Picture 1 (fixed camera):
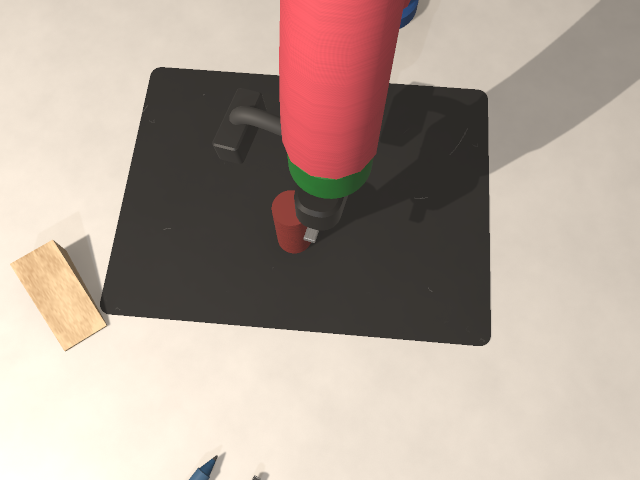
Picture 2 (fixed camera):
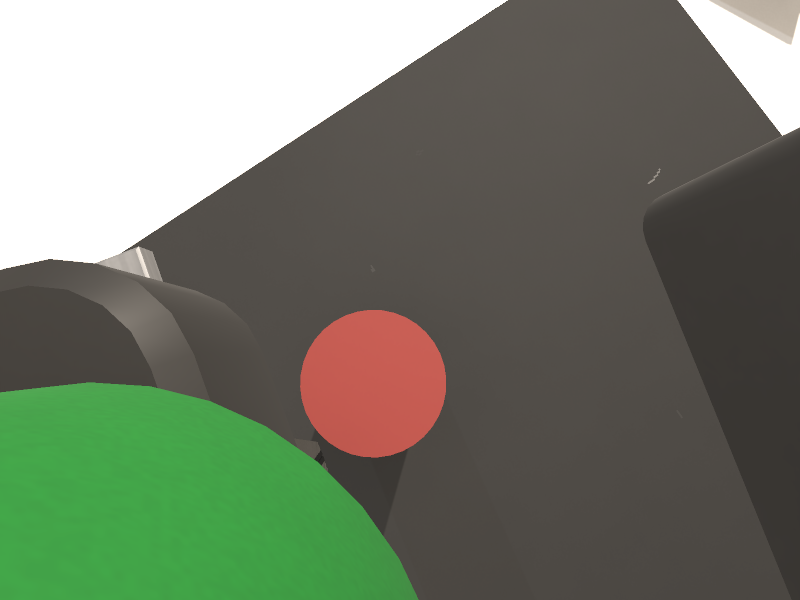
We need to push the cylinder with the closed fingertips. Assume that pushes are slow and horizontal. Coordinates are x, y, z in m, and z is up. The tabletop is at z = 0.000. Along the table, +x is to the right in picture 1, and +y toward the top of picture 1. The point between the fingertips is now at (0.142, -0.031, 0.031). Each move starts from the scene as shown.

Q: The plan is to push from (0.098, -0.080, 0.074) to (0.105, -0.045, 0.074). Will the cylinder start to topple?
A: Yes.

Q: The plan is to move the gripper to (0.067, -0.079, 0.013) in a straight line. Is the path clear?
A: No
